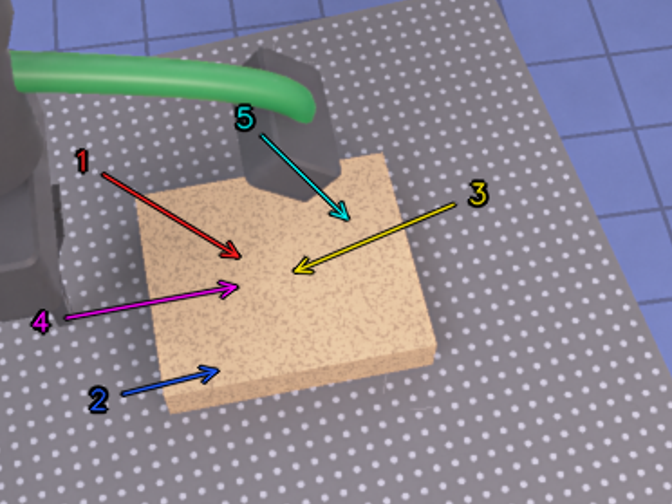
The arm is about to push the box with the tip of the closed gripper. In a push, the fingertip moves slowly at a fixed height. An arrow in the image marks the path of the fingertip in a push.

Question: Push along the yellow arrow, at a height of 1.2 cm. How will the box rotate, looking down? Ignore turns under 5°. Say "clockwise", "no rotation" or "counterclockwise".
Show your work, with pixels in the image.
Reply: The push goes from (454, 204) to (295, 271).
In the image, it goes mostly left.
The center of mass is at (280, 278).
The push's line passes through the center of mass.
Pushing left, through the center of mass, slides it with almost no turn.
Answer: no rotation
